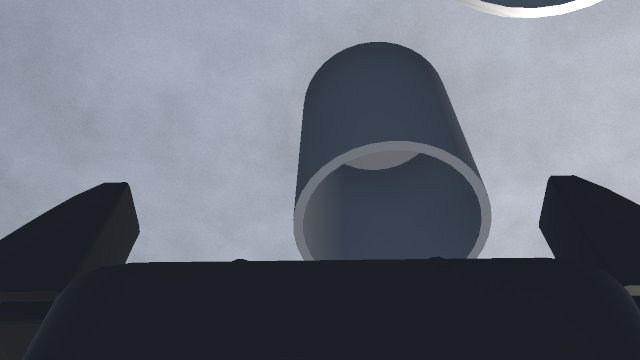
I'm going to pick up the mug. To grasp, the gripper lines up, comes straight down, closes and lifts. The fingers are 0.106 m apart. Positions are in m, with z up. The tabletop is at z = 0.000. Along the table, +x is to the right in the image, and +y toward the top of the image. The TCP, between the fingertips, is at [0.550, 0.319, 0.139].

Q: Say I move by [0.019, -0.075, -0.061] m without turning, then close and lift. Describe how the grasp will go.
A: It's held firmly, and lifts cleanly.

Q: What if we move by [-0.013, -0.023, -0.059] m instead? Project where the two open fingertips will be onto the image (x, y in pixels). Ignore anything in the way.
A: [154, 166] and [444, 161]

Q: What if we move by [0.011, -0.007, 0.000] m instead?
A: [180, 228] and [581, 222]

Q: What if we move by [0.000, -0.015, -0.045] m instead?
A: [179, 168] and [493, 163]

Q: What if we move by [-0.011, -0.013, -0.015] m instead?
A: [118, 212] and [479, 207]

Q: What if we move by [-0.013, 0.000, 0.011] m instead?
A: [67, 233] and [501, 227]

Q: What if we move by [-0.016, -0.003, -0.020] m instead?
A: [101, 177] and [464, 171]

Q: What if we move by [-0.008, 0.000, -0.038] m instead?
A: [143, 138] and [481, 132]

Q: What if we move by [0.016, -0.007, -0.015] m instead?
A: [208, 198] and [578, 193]
